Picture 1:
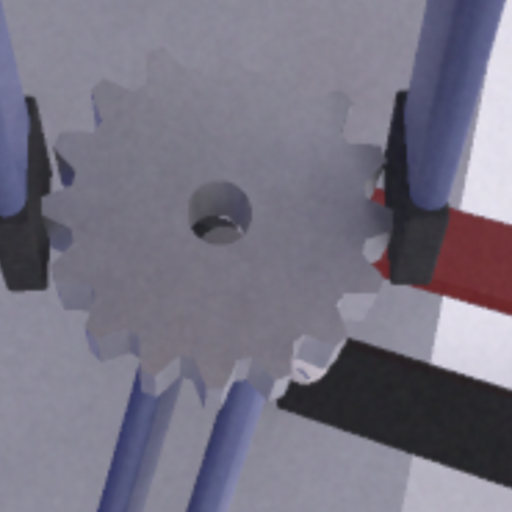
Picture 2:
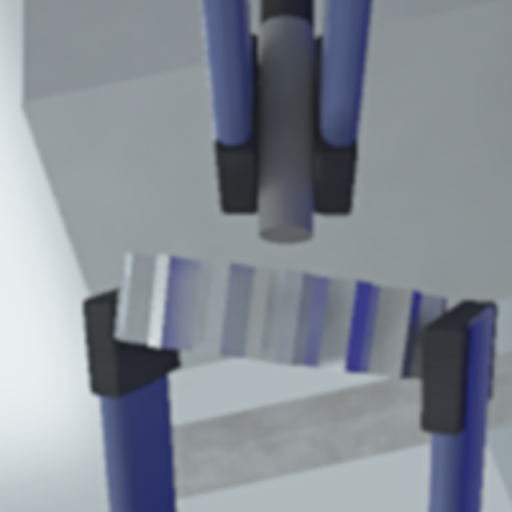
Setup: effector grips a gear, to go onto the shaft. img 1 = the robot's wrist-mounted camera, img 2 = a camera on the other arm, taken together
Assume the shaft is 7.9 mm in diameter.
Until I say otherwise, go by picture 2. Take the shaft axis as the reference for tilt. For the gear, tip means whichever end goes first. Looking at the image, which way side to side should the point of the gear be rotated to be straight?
Left

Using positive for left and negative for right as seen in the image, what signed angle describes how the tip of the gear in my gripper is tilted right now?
-7.0°

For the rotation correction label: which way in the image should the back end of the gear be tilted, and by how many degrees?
Right, 7.0°

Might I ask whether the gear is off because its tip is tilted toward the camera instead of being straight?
Yes
